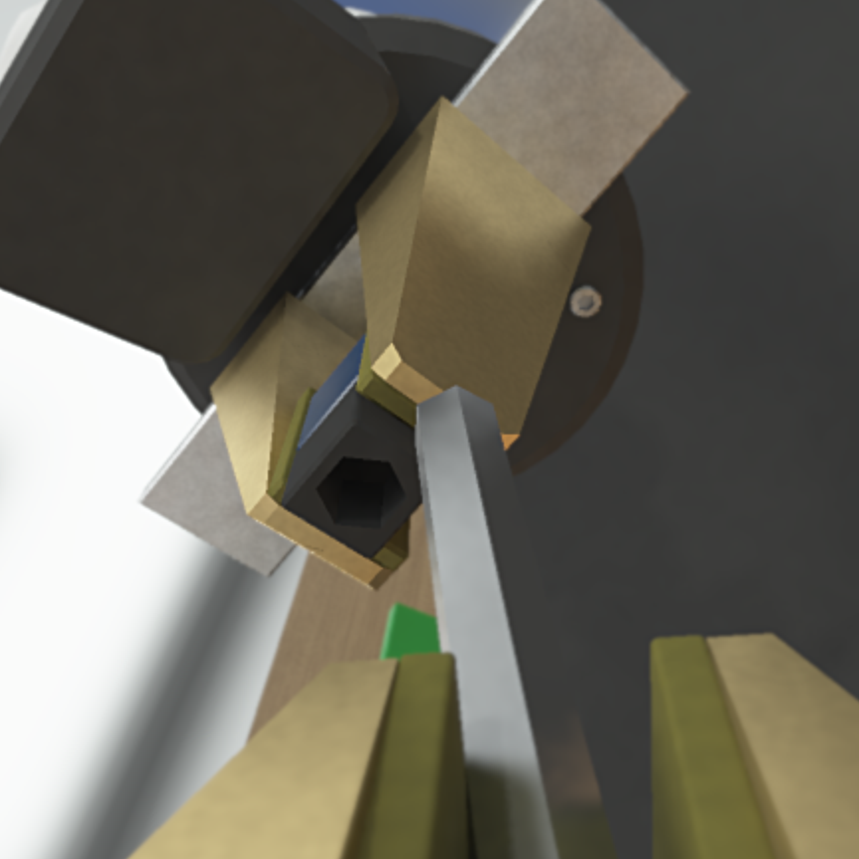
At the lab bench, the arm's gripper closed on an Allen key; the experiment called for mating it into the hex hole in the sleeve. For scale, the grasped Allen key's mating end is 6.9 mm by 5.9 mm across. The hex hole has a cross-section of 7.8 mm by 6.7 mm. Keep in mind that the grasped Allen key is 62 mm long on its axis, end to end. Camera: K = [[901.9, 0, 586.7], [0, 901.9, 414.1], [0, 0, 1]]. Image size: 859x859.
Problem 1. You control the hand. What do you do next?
Swing the Allen key's back end 5° left and 6° closer to the camera, pivoting on its tip. Twist it 24° counterclockwise, as seen from its back end. Shift the Allen key 0.71 cm left and 0.91 cm farther from the camera. Then guide it straight in.
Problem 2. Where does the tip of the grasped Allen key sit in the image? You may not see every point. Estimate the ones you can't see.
(453, 420)
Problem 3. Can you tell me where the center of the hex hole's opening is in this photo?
(362, 493)
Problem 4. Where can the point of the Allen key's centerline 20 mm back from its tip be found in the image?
(486, 587)
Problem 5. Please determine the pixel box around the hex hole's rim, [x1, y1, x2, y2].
[318, 457, 405, 528]
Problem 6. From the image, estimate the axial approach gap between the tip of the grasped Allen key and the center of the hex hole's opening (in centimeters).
0.38
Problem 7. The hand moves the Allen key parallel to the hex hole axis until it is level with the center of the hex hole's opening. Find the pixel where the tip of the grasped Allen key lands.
(452, 401)
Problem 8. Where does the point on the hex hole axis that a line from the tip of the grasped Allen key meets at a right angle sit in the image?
(359, 516)
